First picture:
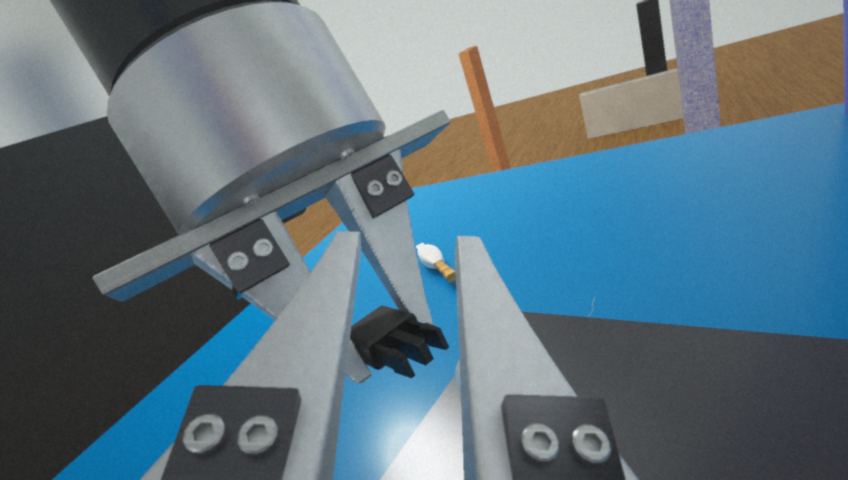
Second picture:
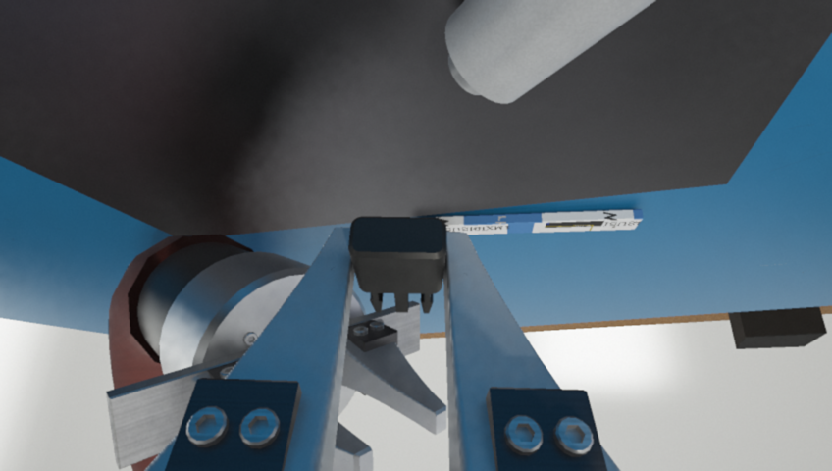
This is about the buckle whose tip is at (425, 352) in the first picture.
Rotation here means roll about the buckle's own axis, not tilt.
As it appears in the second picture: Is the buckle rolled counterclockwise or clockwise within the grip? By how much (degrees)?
0°
